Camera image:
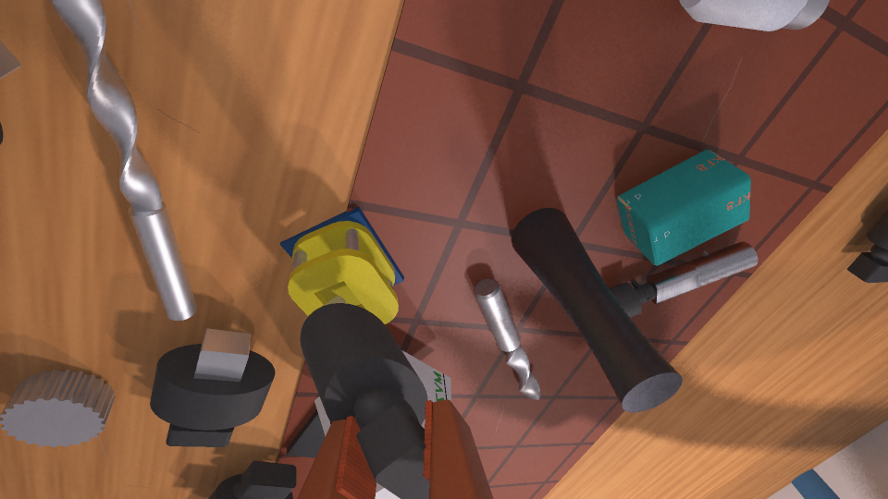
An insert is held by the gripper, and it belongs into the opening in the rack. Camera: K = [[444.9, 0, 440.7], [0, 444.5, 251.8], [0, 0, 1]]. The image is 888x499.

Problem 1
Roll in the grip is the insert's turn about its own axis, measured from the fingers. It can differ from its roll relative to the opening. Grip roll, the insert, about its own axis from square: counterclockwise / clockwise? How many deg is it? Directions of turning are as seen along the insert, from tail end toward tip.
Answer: 1 deg clockwise

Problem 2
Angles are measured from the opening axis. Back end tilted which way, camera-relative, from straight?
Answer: Toward the camera.

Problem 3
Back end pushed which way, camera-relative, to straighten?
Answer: Away from the camera.

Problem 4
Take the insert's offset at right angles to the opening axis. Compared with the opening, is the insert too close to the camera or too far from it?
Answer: Too close

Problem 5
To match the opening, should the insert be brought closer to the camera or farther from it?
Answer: Farther

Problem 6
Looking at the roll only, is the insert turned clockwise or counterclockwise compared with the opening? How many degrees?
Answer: 0 deg

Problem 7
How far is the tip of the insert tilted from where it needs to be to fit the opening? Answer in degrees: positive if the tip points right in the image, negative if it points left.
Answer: -19°

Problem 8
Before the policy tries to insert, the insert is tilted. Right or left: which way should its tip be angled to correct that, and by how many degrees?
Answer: Right, 19 degrees

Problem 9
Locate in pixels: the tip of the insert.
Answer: [336, 318]

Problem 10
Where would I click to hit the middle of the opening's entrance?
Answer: [340, 301]

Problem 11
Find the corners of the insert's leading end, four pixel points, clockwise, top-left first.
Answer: [309, 314], [337, 295], [360, 321], [334, 340]

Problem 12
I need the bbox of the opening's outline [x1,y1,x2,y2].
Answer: [313, 281, 366, 320]

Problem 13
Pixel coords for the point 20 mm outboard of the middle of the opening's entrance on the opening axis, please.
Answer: [340, 343]

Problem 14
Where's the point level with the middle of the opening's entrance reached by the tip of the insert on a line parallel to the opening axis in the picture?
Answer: [336, 293]
